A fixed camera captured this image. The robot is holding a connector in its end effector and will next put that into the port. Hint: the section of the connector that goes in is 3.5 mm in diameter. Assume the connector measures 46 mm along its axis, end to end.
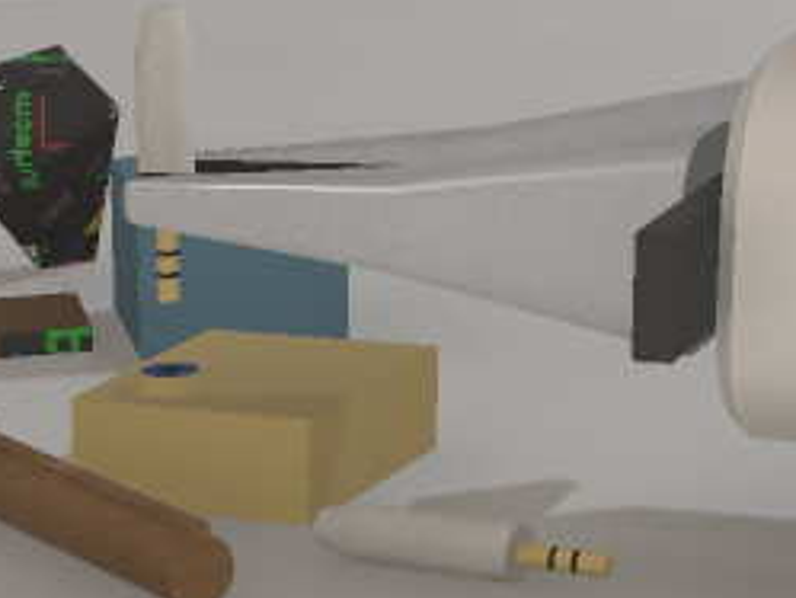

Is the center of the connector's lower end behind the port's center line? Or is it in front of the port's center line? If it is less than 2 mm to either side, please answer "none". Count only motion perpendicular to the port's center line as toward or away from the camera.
none

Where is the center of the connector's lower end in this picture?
(169, 302)

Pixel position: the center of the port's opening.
(169, 369)

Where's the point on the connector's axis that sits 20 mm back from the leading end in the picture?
(166, 177)

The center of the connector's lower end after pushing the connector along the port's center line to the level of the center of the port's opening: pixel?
(170, 369)

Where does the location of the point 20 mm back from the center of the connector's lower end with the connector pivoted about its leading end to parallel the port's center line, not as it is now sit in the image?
(166, 177)
